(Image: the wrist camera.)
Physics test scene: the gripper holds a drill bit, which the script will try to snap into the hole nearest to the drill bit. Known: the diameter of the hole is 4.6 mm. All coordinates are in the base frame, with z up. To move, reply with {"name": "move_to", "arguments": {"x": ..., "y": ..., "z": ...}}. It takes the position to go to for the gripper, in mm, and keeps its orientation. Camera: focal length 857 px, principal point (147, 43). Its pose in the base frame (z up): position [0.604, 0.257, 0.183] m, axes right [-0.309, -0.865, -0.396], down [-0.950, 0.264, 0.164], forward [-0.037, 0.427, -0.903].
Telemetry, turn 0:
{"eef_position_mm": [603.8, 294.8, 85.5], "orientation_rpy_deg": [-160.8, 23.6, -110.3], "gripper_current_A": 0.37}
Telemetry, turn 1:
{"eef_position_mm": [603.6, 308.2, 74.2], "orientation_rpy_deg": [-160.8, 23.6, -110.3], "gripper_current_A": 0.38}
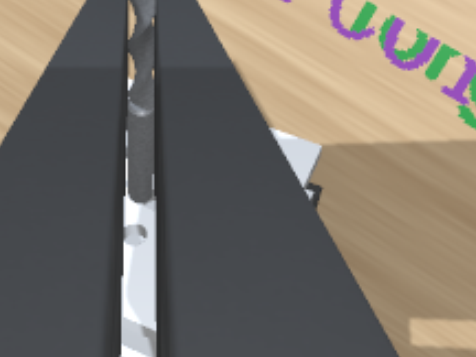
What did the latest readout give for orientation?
[-160.8, 23.6, -110.3]
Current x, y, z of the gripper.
[603.6, 308.2, 74.2]
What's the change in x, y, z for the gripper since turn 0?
[-0.2, 13.4, -11.3]
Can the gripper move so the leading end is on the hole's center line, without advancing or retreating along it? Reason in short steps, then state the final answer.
Now at [603.6, 308.2, 74.2]
Move by [-0.6, 1.0, 1.8]
x: 603.6 - 0.6 = 603.0
y: 308.2 + 1.0 = 309.2
z: 74.2 + 1.8 = 76.0
So: {"name": "move_to", "arguments": {"x": 603.0, "y": 309.2, "z": 76.0}}
